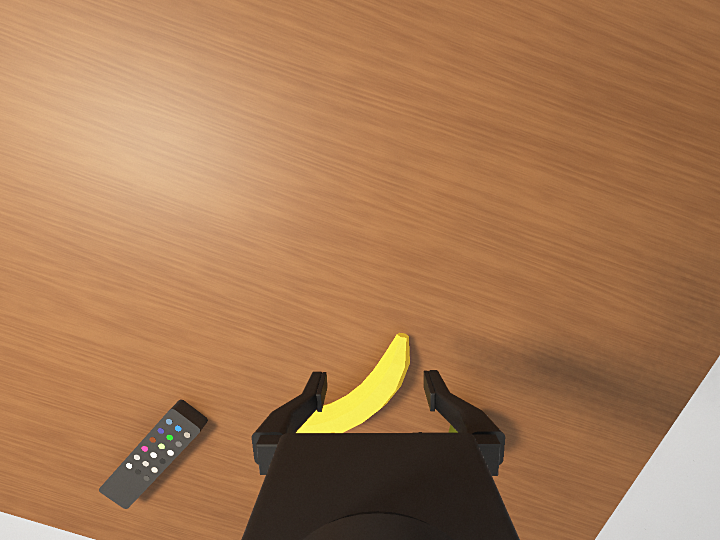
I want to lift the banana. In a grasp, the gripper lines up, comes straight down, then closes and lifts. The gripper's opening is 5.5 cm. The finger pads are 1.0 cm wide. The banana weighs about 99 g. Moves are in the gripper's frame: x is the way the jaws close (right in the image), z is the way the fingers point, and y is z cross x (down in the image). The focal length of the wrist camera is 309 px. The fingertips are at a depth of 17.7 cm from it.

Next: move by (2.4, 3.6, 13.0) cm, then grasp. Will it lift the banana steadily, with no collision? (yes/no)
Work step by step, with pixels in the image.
Open fingertips: (370, 338) and (425, 337)
Their height above the table: 0.9 cm
Way in: clear.
The fingers overlap it by 0.5 cm from their tips.
They meet a corner or a slope.
That's too steep for friction to hold.
Answer: no
